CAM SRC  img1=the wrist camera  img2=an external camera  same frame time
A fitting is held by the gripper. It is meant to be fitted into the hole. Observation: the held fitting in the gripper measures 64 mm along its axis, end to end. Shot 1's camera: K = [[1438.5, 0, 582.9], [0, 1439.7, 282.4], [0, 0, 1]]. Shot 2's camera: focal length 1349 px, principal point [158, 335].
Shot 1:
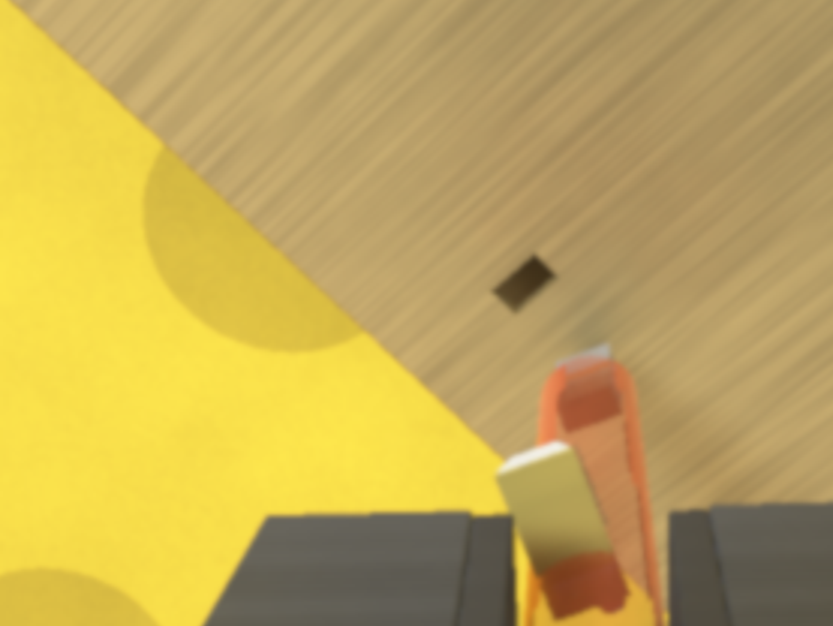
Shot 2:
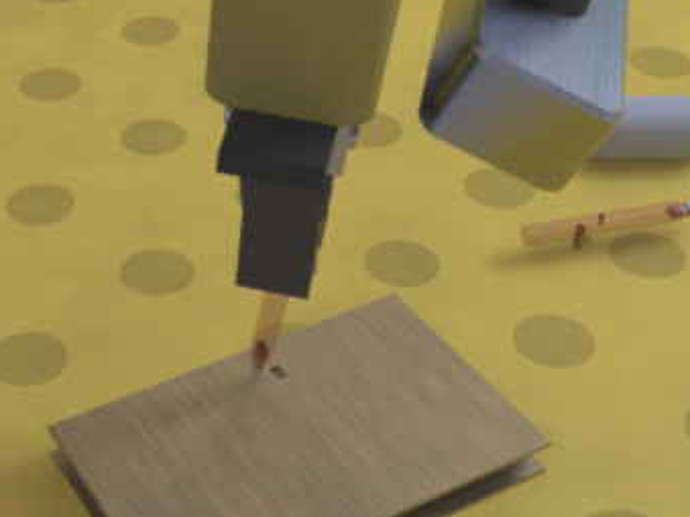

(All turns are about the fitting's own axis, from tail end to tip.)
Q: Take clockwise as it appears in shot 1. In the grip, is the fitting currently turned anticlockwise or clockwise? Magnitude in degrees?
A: anticlockwise, 19°
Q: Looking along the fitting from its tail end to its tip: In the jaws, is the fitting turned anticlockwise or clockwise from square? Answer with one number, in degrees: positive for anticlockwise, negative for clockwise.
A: 19
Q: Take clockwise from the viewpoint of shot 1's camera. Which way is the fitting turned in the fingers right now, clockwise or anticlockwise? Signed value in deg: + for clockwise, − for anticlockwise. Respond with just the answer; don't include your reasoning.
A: -19
